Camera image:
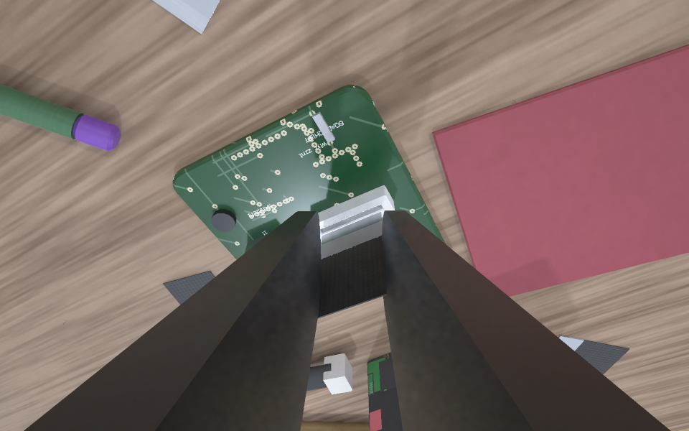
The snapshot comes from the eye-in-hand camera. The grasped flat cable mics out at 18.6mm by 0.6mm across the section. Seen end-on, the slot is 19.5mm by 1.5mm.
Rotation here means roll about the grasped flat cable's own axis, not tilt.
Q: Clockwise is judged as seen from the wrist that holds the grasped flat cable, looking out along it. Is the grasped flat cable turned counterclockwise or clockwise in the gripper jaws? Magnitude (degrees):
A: 27° counterclockwise
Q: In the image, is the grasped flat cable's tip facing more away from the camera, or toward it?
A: away
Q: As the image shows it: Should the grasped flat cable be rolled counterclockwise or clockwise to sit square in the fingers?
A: clockwise
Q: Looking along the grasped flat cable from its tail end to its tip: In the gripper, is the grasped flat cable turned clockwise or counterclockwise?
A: counterclockwise
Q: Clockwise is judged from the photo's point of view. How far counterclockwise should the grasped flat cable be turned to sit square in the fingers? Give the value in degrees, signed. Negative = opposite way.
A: -27
